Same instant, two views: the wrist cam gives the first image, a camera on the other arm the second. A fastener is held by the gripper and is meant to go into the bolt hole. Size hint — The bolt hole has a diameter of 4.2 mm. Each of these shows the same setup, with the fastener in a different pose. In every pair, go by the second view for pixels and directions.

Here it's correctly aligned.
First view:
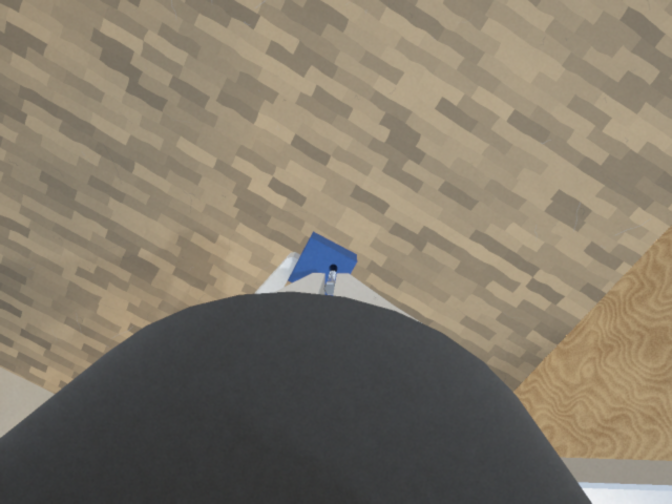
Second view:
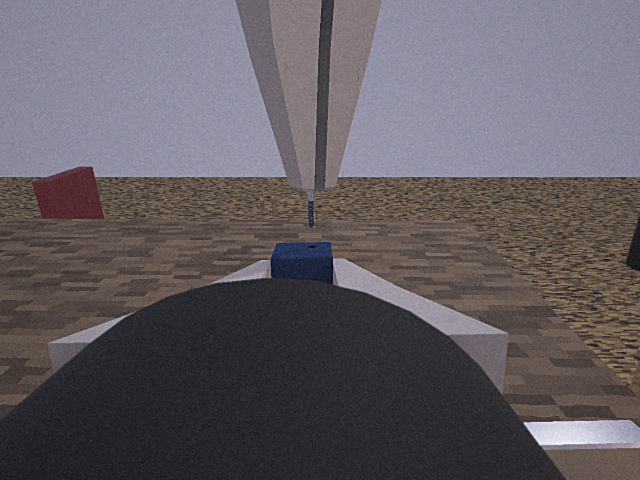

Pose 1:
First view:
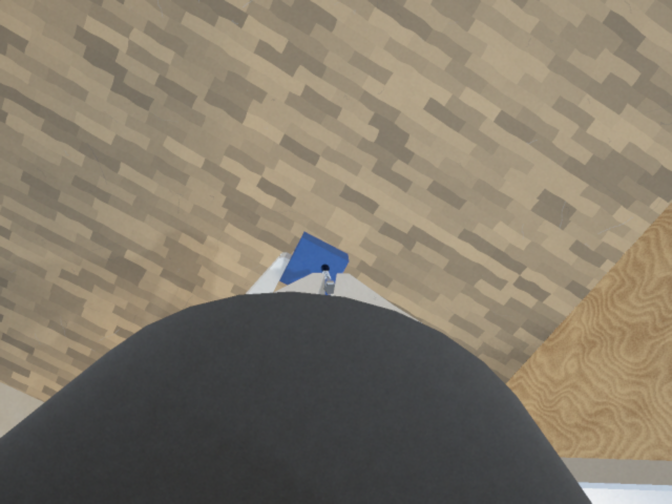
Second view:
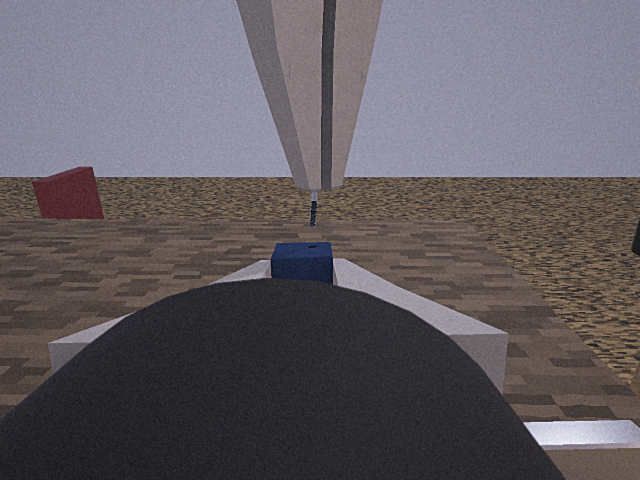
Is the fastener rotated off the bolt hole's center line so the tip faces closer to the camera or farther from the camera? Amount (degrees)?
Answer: Closer, 3°

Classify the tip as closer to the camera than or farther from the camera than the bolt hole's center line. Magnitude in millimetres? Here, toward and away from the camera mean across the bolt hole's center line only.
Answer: Farther, 0.1 mm
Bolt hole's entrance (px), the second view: (311, 246)

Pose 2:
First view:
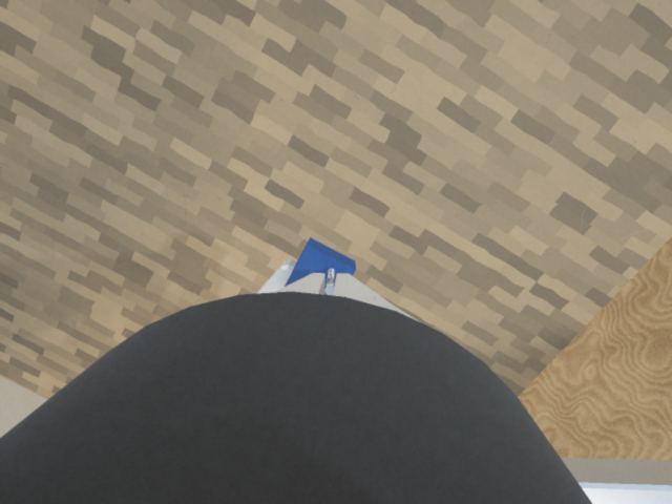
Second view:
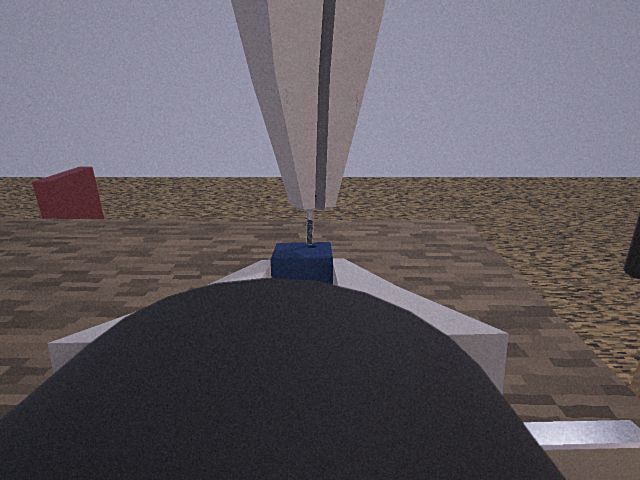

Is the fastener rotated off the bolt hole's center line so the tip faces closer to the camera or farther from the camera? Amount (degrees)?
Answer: Farther, 3°

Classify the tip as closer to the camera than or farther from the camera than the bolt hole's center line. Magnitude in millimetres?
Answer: Farther, 2.5 mm
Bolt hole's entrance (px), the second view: (311, 246)

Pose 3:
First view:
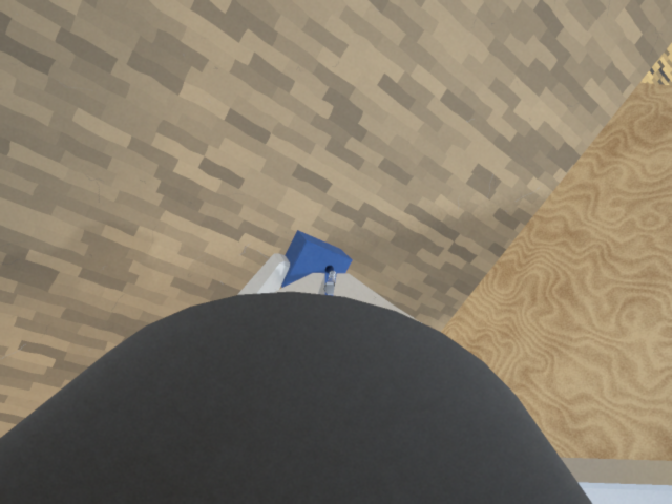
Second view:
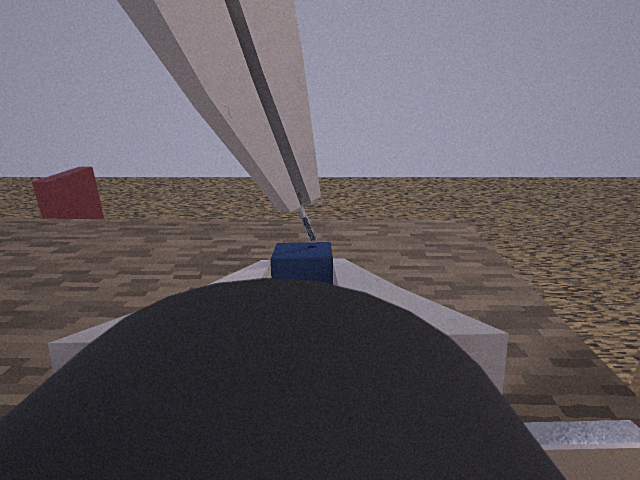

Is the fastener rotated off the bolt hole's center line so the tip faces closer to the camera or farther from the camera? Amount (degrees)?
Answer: Farther, 3°

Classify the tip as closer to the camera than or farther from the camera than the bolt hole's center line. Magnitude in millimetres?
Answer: Closer, 0.6 mm
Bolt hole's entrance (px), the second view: (311, 246)

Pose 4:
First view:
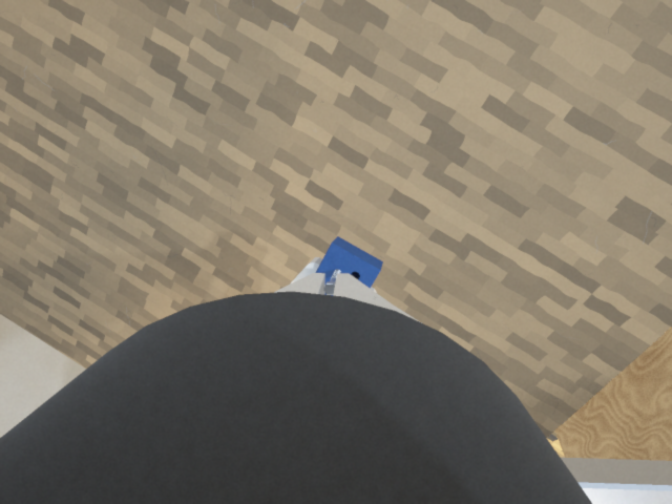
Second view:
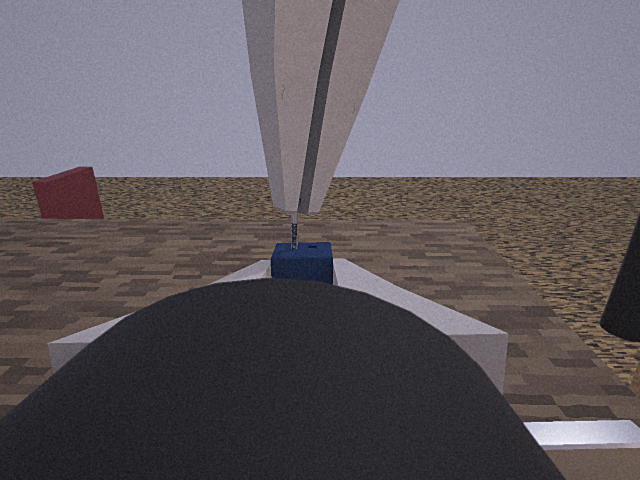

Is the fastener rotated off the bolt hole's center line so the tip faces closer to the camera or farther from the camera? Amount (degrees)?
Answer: Farther, 2°

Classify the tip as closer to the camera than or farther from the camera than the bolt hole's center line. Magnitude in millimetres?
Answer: Closer, 2.1 mm
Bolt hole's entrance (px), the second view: (311, 246)
